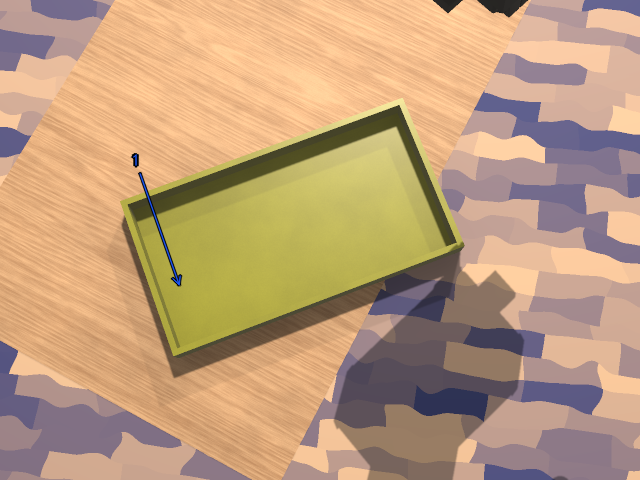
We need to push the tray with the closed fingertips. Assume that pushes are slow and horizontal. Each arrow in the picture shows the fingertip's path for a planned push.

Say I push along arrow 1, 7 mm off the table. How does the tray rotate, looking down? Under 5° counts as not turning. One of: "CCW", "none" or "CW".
CCW
